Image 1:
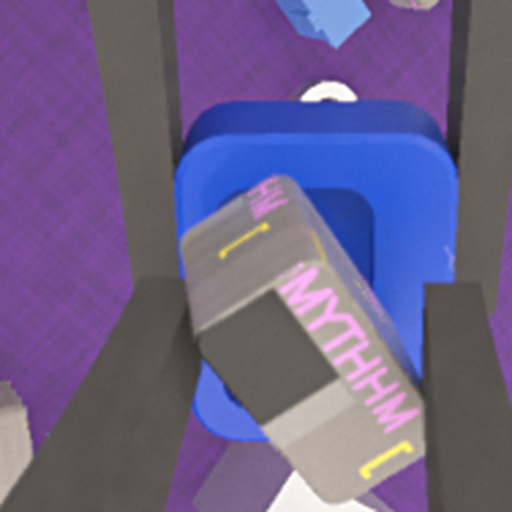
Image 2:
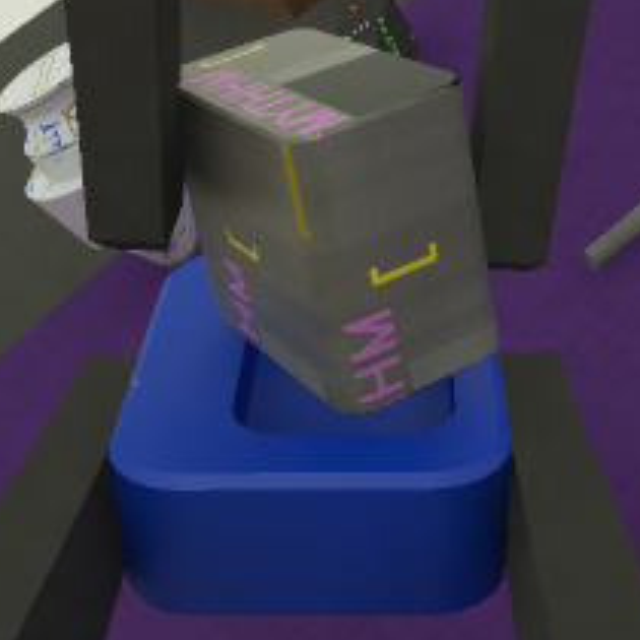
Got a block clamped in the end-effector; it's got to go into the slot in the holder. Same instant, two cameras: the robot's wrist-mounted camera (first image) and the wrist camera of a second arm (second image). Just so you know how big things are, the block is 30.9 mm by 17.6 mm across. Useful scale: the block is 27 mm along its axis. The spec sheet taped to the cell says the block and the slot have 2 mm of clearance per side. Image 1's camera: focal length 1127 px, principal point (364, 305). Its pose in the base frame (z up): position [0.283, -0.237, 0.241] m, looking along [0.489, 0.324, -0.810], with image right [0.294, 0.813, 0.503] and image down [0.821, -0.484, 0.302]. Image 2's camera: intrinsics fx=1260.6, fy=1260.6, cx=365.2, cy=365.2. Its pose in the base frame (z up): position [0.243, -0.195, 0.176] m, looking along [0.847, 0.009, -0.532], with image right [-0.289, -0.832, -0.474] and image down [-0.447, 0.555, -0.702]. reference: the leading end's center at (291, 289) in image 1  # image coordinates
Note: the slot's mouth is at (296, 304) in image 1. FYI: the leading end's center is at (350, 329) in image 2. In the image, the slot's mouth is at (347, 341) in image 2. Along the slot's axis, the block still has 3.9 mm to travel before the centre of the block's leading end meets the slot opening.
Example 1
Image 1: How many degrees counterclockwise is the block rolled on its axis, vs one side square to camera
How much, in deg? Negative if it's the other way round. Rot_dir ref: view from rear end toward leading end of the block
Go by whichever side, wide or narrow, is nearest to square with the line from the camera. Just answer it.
+16
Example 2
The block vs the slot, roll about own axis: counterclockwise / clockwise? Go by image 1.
counterclockwise
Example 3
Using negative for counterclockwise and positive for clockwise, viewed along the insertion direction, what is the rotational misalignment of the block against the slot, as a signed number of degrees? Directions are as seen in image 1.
-31°
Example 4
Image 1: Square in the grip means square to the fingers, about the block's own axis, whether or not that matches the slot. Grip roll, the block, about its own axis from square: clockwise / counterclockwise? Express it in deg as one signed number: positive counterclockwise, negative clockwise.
+31
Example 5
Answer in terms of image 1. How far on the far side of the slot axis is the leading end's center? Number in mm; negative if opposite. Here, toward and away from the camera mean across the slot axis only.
-4.4
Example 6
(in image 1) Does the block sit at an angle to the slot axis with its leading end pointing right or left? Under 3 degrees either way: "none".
left
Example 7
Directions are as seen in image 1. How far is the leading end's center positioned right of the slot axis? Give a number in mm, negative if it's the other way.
-0.6
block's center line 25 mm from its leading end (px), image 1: (324, 385)
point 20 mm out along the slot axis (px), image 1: (296, 377)
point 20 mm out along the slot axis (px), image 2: (341, 163)
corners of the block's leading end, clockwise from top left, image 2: (211, 312), (350, 254), (510, 349), (350, 424)
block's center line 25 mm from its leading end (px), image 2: (301, 92)
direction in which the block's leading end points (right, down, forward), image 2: [0.17, 0.85, 0.49]
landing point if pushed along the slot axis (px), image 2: (351, 362)
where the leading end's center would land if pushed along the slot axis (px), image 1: (291, 276)
